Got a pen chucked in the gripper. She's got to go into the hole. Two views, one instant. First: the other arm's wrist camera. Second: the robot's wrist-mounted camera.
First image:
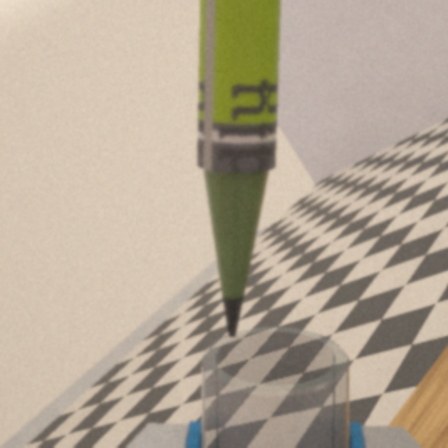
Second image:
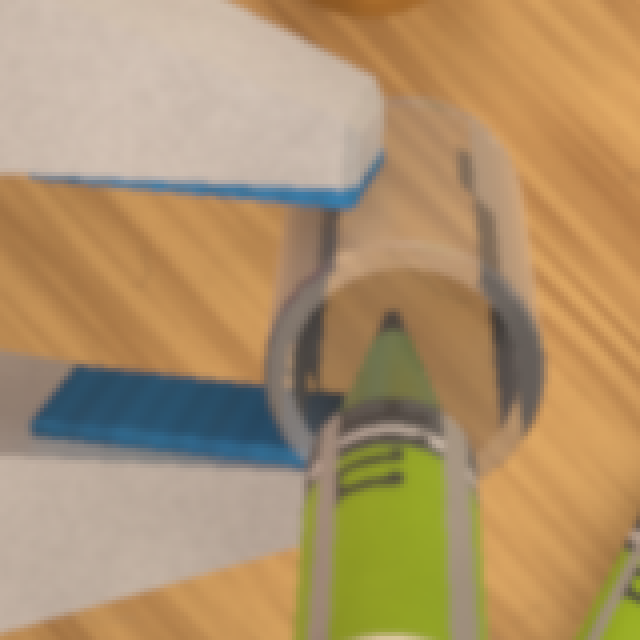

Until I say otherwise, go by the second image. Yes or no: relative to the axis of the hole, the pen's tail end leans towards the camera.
no

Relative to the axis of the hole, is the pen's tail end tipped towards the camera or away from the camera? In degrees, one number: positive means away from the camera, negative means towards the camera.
1.6

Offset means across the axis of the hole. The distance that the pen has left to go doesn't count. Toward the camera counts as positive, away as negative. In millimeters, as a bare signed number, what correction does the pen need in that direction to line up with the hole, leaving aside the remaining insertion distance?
-5.7

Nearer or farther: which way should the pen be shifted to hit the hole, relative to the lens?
Farther
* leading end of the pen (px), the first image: [232, 335]
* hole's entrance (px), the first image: [275, 355]
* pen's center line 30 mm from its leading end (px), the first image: [237, 107]
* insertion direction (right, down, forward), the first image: [0.00, 0.99, 0.11]
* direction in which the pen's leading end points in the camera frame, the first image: [-0.03, 0.99, 0.11]
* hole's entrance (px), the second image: [404, 374]
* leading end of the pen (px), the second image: [392, 315]
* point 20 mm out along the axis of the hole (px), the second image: [405, 508]
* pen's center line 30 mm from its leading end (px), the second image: [391, 538]
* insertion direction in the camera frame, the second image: [0.00, -0.28, 0.96]
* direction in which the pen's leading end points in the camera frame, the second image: [0.00, -0.30, 0.95]
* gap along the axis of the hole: 3.2 mm
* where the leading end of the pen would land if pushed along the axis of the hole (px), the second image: [392, 298]
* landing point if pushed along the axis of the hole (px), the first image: [232, 358]

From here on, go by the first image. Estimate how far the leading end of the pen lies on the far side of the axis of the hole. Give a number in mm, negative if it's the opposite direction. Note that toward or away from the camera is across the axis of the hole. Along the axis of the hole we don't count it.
-0.8

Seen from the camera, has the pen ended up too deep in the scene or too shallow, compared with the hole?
Too shallow
